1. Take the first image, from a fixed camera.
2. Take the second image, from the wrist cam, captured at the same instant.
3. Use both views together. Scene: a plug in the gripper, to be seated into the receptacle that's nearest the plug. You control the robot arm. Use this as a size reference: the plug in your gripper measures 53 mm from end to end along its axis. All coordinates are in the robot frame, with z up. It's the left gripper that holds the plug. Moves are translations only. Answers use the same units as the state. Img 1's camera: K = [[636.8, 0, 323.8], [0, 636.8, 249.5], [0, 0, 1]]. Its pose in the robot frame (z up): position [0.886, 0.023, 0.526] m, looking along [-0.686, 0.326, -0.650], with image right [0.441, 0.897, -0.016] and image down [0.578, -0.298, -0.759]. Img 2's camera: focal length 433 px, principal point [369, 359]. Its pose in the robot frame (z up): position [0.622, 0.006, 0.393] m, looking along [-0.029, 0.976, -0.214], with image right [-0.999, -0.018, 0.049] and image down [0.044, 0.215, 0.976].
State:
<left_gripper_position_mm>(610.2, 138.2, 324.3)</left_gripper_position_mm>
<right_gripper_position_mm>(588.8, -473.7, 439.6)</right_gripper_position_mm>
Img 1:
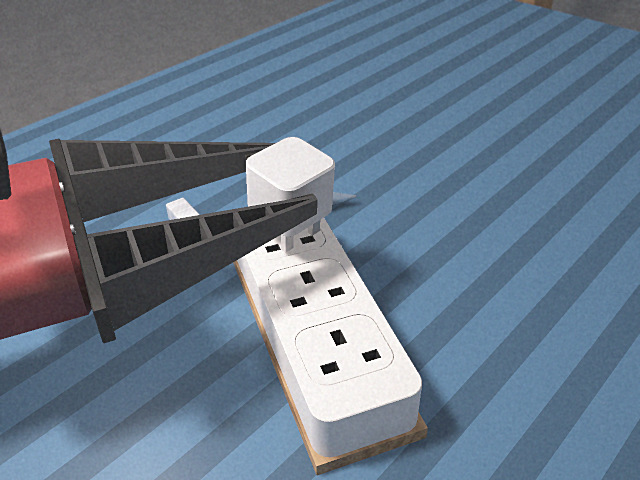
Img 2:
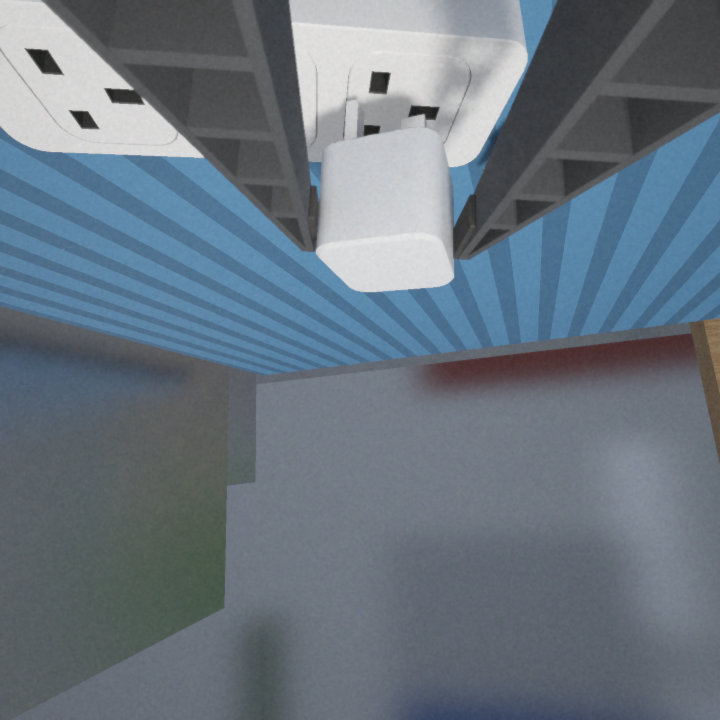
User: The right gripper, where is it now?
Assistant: (588.8, -473.7, 439.6)
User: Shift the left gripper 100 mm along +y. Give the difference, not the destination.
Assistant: (0.0, 100.0, 0.0)
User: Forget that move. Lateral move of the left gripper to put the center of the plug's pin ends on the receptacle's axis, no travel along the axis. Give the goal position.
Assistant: (606.8, 136.7, 324.3)
